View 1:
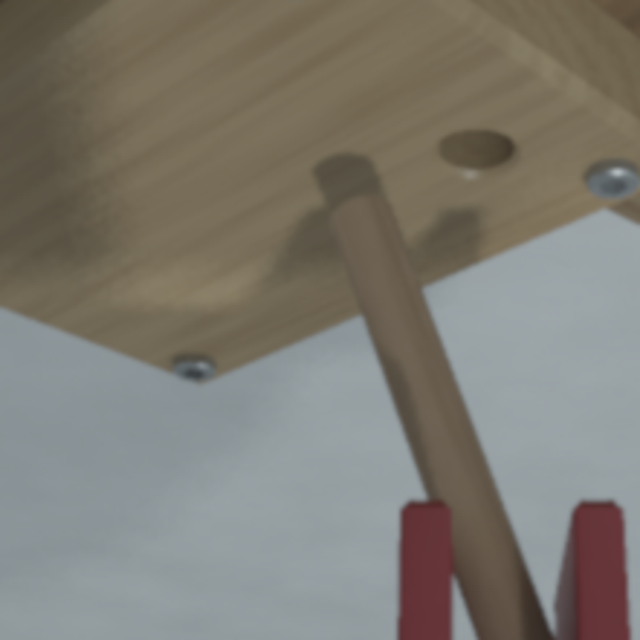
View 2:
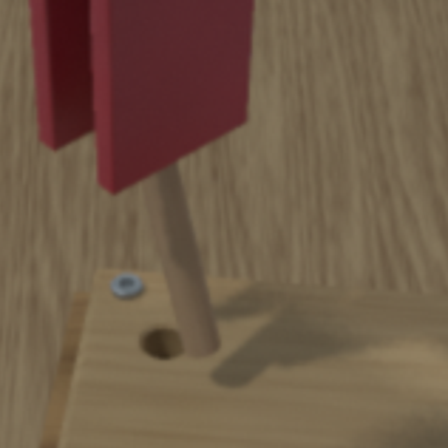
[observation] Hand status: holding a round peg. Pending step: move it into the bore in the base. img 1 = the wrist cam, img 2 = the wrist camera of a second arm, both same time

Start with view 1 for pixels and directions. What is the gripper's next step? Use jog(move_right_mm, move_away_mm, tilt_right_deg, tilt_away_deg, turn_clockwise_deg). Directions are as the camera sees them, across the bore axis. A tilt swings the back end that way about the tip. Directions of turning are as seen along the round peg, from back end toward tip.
jog(9.6, 1.3, -19, 2, 0)
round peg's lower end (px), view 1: (359, 214)
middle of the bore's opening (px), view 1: (476, 154)
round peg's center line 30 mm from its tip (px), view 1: (480, 542)
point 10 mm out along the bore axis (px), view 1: (477, 256)
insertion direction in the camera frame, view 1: [0.00, -0.89, 0.46]
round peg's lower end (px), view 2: (202, 347)
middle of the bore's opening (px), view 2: (164, 341)
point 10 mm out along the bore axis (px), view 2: (165, 289)
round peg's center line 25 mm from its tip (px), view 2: (161, 182)
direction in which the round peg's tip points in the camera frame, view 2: [0.25, 0.79, 0.56]
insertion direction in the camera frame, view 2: [0.02, 0.66, 0.75]
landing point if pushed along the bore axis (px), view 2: (201, 382)
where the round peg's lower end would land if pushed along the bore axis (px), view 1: (362, 144)
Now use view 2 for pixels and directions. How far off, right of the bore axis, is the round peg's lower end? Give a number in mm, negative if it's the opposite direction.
+5
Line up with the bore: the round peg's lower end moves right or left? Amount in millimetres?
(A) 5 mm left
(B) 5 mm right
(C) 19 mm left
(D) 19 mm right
A
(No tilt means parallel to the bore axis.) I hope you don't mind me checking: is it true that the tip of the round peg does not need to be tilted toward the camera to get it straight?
Yes
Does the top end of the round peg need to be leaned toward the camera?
Yes
